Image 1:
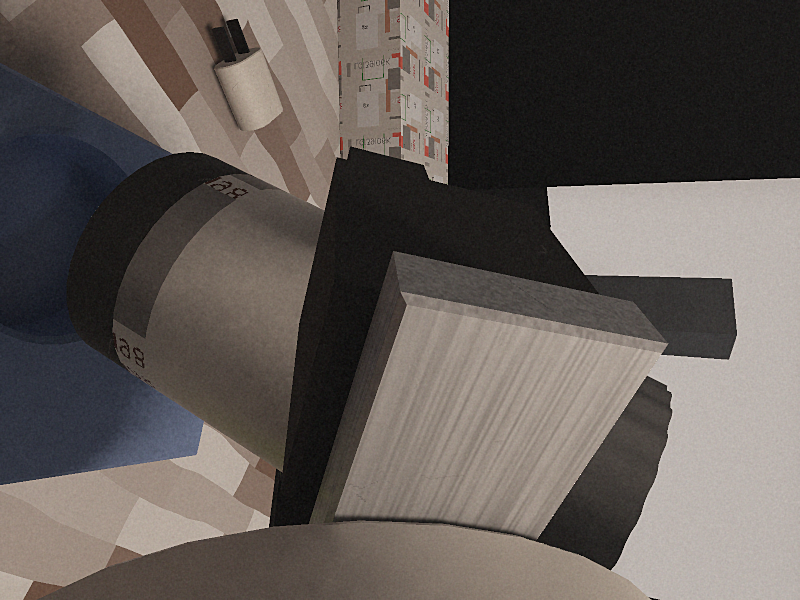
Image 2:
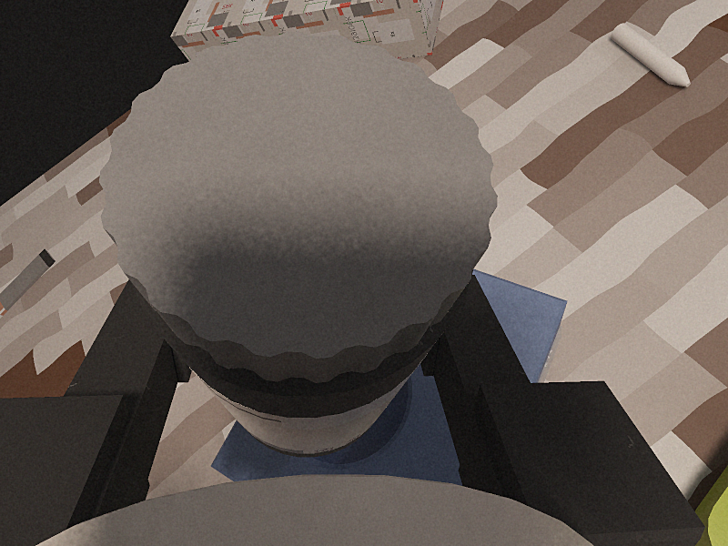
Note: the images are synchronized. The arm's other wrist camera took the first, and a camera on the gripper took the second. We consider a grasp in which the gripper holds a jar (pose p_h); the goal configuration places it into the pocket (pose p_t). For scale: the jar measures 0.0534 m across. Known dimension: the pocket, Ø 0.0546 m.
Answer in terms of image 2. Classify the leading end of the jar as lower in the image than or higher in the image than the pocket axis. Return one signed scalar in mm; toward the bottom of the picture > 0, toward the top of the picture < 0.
1
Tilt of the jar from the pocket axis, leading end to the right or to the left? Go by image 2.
left
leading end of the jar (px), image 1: (163, 254)
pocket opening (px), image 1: (69, 238)
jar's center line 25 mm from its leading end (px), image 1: (244, 300)
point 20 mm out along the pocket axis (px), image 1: (120, 245)
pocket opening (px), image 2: (340, 391)
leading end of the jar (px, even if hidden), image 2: (309, 373)
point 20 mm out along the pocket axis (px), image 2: (324, 380)
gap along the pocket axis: 37 mm
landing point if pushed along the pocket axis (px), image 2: (341, 394)
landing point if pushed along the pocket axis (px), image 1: (64, 241)
